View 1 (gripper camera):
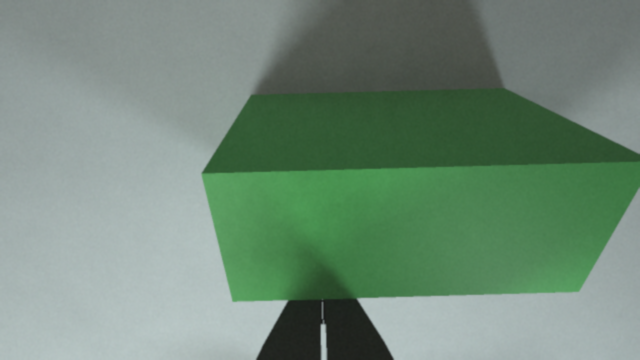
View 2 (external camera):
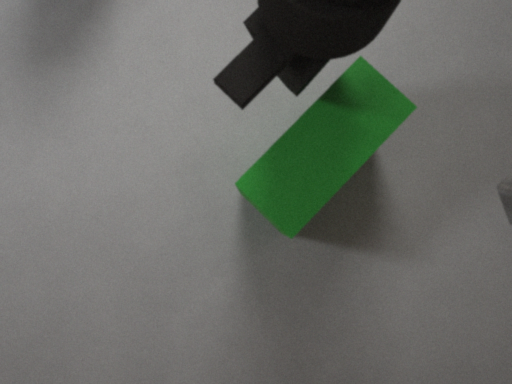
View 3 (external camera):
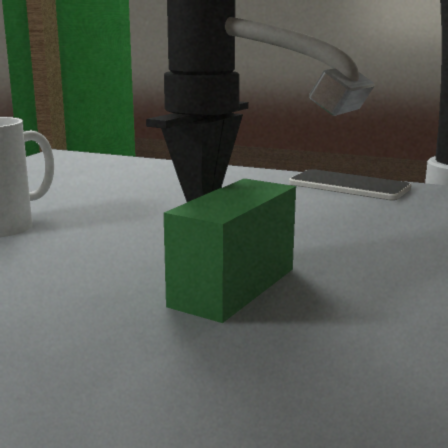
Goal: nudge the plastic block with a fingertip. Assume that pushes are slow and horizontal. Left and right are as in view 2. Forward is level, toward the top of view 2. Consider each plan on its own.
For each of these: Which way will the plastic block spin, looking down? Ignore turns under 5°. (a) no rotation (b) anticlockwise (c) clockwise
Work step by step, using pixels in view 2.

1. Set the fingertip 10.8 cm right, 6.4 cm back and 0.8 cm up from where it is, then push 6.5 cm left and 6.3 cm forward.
Center of mass: (315, 156)
Path: (441, 166) to (352, 84)
Looking along the push, its line passes 5.9 cm right of the center of mass.
Pushing on the right turns it counterclockwise.
Answer: b

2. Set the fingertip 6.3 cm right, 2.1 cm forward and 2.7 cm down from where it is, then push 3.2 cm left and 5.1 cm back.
Center of mass: (315, 156)
Path: (362, 78) to (326, 135)
The line of the push goes through the center of mass.
That leaves almost no lever to turn it.
Answer: a

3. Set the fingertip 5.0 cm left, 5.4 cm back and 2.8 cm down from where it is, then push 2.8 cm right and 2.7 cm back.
Center of mass: (315, 156)
Path: (234, 163) to (266, 193)
Looking along the push, its line passes 4.5 cm right of the center of mass.
Pushing on the right turns it counterclockwise.
Answer: b

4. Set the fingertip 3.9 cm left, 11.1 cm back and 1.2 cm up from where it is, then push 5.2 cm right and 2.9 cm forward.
Center of mass: (315, 156)
Path: (245, 229) to (316, 190)
Looking along the push, its line passes 2.3 cm right of the center of mass.
Pushing on the right turns it counterclockwise.
Answer: b
